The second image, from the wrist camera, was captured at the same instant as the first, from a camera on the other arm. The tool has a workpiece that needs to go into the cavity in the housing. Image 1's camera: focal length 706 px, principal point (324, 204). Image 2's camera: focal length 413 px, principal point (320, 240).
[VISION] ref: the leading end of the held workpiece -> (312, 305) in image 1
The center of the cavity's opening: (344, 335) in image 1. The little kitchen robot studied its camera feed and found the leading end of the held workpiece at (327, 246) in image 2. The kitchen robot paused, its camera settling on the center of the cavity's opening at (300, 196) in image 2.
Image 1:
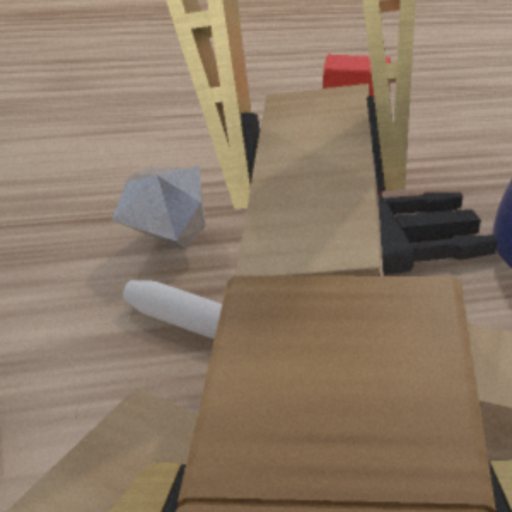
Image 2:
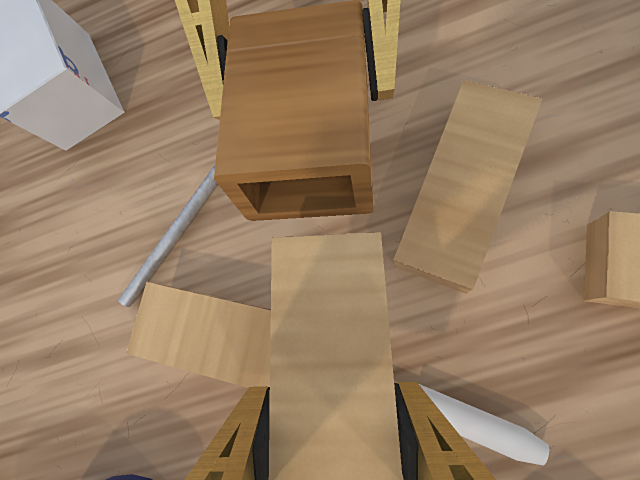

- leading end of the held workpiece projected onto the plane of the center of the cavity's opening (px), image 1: (308, 356)
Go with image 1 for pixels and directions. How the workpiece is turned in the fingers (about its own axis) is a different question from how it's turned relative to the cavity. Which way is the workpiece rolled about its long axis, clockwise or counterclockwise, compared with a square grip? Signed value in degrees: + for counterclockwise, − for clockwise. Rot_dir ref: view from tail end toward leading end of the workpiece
2
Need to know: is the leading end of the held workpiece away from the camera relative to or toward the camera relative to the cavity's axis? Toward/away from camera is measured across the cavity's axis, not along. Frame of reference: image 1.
away
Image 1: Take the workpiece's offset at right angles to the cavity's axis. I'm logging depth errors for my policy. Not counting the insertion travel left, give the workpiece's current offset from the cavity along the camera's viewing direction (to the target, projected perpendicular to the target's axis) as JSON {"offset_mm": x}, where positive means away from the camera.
{"offset_mm": 5.9}
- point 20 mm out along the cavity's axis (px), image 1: (347, 254)
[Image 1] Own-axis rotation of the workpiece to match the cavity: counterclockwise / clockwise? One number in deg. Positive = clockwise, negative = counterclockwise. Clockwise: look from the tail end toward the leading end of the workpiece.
-5
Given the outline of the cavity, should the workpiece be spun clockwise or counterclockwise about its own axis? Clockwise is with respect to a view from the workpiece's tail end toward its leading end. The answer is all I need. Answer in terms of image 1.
counterclockwise
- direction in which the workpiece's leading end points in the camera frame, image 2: [-0.03, -0.93, 0.35]
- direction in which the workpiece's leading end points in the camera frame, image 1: [-0.02, 0.62, -0.79]
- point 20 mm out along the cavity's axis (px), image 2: (298, 271)
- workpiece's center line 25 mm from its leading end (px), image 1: (316, 219)
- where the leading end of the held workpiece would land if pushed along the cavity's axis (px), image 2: (327, 203)
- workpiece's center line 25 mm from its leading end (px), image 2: (331, 346)
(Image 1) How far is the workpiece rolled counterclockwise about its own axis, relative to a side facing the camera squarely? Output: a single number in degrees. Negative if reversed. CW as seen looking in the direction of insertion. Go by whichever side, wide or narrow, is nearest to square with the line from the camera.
-10
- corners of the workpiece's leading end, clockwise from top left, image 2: (271, 237), (380, 231), (376, 254), (282, 258)
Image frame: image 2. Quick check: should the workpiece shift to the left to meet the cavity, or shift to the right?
It should shift to the left.
